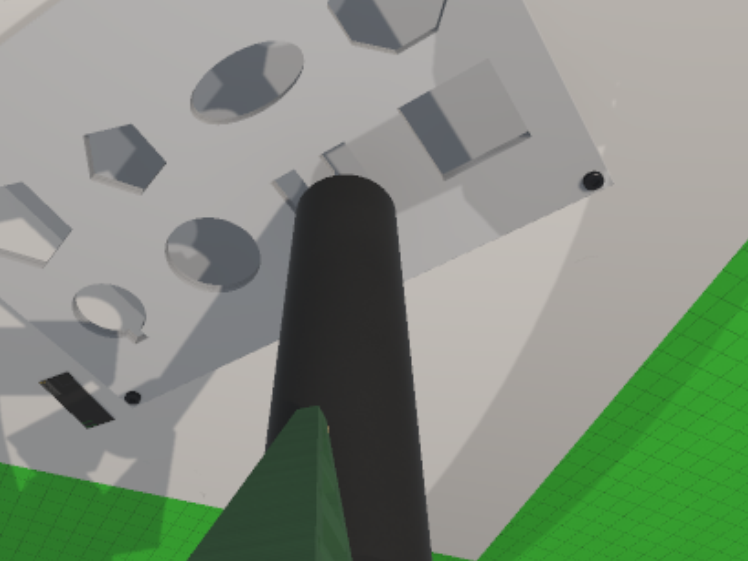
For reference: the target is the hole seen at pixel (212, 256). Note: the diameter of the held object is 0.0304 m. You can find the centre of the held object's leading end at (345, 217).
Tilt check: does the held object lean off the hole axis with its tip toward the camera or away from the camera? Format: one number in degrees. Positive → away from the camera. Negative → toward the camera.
0
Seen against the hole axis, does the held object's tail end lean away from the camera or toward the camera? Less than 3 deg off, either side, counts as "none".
none
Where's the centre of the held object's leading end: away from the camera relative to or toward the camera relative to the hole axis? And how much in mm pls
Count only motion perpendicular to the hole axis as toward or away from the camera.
Toward, 34.1 mm
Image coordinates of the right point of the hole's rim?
(260, 263)
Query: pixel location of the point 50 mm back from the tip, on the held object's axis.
(344, 340)
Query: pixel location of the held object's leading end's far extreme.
(336, 255)
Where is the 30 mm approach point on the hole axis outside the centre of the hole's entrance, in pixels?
(194, 319)
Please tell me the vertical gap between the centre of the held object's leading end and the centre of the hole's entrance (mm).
13.1 mm
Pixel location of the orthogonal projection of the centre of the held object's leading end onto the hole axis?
(205, 282)
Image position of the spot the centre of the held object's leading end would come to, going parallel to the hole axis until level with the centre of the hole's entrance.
(346, 193)
